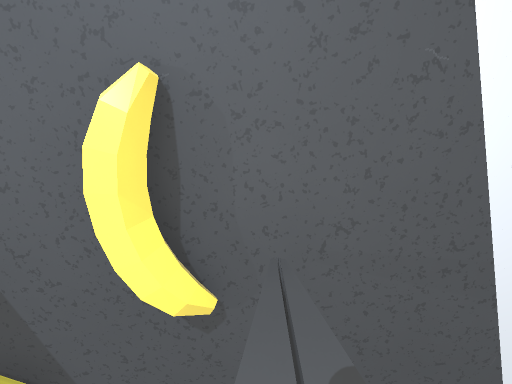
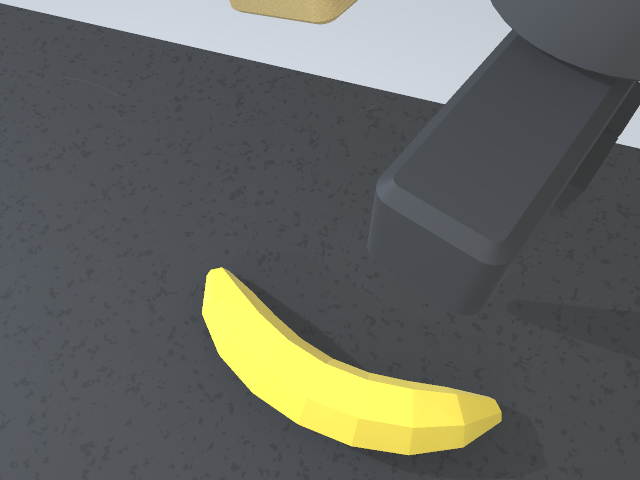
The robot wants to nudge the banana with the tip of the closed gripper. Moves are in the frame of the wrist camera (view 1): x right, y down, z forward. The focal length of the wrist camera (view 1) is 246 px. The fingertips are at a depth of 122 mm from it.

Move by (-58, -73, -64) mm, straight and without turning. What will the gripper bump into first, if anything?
Nothing

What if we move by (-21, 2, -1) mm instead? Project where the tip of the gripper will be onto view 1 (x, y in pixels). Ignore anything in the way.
(234, 267)
